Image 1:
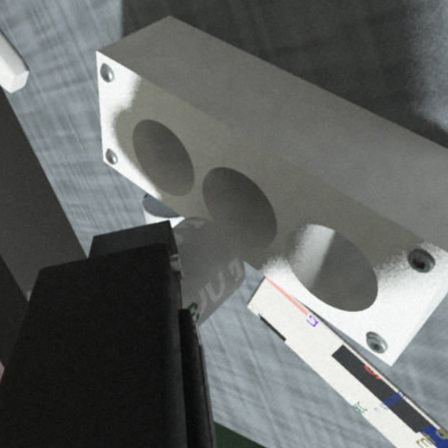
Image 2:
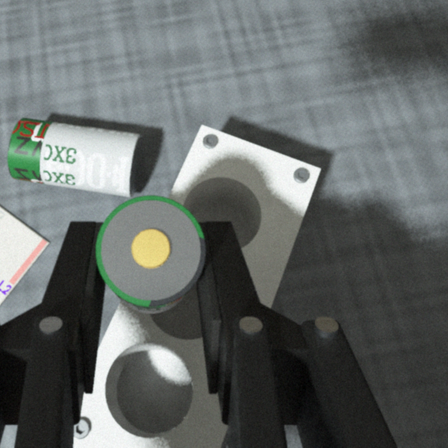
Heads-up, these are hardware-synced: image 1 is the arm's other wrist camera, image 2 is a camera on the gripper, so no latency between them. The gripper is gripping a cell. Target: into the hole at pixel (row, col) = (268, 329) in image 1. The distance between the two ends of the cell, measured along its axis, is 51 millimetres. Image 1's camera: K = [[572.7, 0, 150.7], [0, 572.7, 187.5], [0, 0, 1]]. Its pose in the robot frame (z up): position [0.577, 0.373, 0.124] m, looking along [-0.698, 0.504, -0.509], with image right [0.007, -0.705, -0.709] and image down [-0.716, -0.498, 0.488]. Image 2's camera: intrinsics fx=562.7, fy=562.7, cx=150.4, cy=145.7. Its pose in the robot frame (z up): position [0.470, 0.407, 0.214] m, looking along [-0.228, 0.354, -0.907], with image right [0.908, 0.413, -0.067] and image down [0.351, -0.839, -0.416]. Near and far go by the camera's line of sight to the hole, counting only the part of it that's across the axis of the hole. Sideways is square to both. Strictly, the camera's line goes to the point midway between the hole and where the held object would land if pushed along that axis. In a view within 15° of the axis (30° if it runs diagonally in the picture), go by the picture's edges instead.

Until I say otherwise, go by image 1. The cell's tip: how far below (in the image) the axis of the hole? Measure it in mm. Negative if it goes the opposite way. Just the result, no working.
-25.0

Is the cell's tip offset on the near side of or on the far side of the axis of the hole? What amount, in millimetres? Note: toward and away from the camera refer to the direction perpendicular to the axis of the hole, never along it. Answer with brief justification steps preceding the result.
Tip at [208, 254], hole at [329, 268]
Gap along the axis ≈ 10.3 mm
Pushed straight in, it lands at [230, 236]
Its miss has a component of 48.5 px to the far side
Scale that way ≈ 2.08 px/mm
Offset = 48.5 / 2.08 = 23.3 mm
=> Far side, 23.3 mm

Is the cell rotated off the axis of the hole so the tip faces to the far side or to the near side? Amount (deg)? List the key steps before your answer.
If it were straight, the cell would be seen about 59° from end-on
It's seen about 52° from end-on
Its rear end leans 59 - 52 = 7° to the near side, so its tip points to the far side
=> Far side, 7°
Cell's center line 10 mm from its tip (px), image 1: [188, 272]
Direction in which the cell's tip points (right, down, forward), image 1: [0.65, -0.44, 0.61]
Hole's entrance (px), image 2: [148, 388]
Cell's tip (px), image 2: [150, 271]
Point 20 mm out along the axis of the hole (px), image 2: [143, 386]
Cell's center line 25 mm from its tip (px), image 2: [150, 261]
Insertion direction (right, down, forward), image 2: [0.07, 0.42, 0.91]
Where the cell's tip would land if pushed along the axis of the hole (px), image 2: [152, 277]
